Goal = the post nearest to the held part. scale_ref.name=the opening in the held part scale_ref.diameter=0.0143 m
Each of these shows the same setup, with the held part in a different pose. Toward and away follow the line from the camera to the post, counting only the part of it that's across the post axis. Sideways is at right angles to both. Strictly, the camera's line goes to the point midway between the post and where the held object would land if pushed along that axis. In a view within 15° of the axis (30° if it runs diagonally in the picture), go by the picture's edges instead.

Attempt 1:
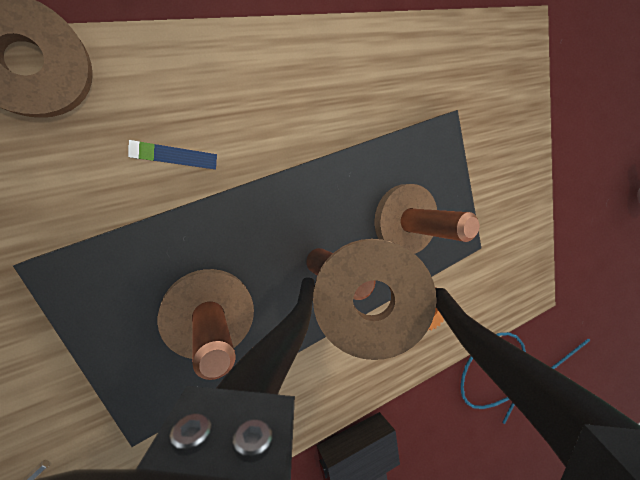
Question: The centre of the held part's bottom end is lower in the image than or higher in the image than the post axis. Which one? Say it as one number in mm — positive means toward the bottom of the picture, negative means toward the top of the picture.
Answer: +2.3

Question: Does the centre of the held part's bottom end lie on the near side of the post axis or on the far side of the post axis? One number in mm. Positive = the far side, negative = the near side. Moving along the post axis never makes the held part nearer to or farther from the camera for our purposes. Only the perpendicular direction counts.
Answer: -1.7
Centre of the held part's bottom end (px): (371, 296)
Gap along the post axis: 9.3 mm

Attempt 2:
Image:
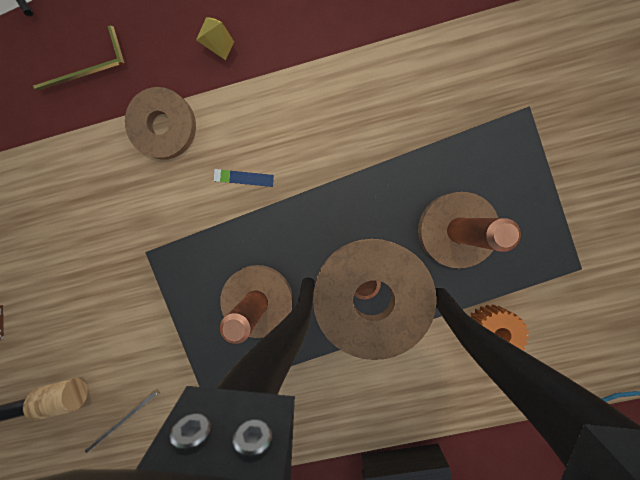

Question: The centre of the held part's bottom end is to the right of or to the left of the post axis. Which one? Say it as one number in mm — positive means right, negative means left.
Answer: -0.1

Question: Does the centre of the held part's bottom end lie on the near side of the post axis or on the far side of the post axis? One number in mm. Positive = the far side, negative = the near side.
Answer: +0.1
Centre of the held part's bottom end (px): (371, 296)
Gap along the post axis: 17.1 mm

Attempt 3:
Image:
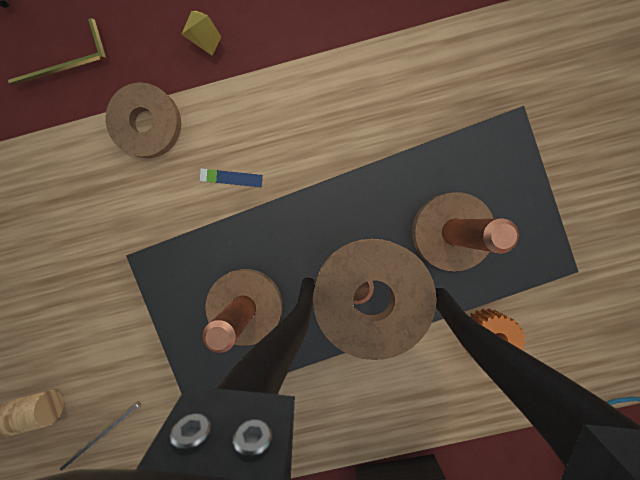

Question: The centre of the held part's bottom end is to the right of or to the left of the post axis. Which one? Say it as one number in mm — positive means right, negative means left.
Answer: +3.7

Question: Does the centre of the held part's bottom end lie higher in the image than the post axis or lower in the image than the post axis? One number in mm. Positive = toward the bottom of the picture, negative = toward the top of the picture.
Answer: +0.3
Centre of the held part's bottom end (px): (371, 296)
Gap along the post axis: 10.2 mm

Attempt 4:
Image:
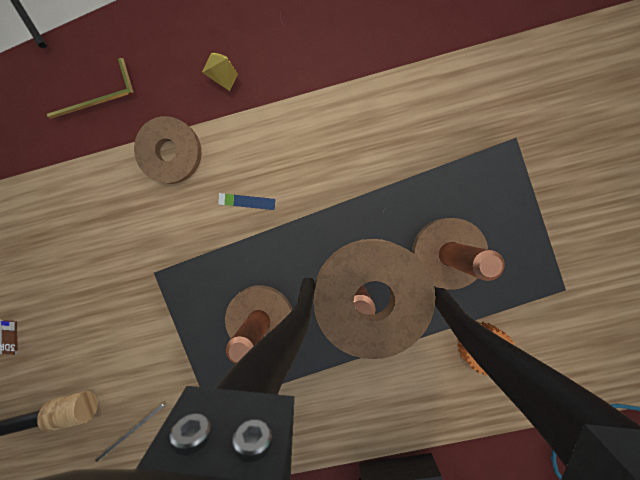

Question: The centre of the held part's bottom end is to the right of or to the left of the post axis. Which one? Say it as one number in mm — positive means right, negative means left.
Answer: +6.2

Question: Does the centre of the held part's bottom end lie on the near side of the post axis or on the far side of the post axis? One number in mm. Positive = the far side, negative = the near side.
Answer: -12.8
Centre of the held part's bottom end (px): (370, 295)
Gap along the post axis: 25.8 mm
